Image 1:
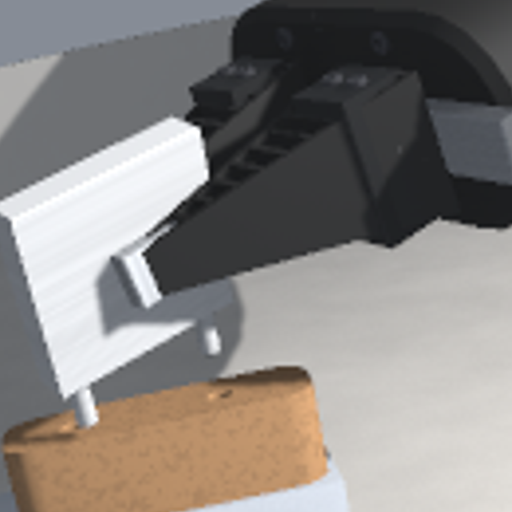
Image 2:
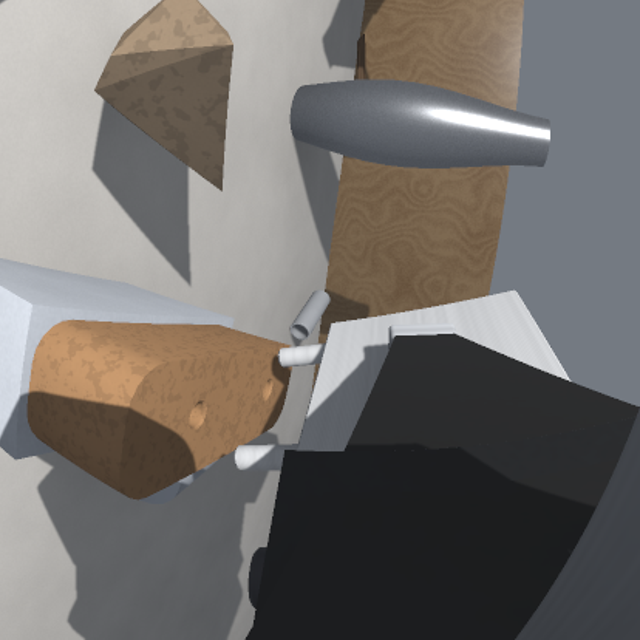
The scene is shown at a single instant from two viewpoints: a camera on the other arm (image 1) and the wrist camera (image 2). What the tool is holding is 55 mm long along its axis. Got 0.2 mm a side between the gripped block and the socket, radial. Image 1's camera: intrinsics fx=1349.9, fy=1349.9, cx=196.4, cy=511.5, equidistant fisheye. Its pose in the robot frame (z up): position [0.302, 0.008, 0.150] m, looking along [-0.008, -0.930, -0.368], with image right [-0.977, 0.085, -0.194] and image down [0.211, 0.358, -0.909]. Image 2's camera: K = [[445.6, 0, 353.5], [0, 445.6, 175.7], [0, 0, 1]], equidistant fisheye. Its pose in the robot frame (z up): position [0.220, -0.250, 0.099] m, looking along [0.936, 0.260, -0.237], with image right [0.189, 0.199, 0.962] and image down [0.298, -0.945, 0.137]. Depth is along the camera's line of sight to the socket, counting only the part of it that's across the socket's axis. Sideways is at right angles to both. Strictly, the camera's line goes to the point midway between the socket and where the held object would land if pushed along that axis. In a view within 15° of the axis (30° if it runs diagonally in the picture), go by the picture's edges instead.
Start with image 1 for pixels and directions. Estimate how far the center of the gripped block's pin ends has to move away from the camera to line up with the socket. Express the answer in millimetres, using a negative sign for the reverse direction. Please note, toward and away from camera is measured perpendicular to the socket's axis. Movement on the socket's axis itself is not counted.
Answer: 2
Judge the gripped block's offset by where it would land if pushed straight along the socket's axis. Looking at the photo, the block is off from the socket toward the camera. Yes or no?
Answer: Yes
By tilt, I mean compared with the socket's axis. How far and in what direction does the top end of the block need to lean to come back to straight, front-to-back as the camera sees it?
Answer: 20° away from the camera
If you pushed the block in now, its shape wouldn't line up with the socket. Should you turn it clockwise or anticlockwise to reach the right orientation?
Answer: Turn it clockwise.
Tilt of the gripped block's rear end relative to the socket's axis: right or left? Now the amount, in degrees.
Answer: left, 1°
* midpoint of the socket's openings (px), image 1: (145, 410)
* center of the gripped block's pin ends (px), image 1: (150, 386)
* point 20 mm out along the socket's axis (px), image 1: (126, 324)
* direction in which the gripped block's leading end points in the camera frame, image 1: [0.17, 0.72, 0.67]
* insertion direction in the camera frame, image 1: [0.19, 0.91, 0.37]
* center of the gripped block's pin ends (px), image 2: (261, 401)
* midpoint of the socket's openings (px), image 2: (238, 400)
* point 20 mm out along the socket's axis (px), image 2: (330, 428)
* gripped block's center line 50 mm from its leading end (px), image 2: (520, 364)
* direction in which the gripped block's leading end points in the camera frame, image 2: [-0.98, 0.19, 0.11]
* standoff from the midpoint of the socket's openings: 6 mm
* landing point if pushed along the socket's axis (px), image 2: (235, 392)
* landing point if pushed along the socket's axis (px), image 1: (155, 411)
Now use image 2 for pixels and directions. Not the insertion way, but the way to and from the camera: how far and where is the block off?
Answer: 3 mm too close to the camera
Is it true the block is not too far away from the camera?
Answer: Yes
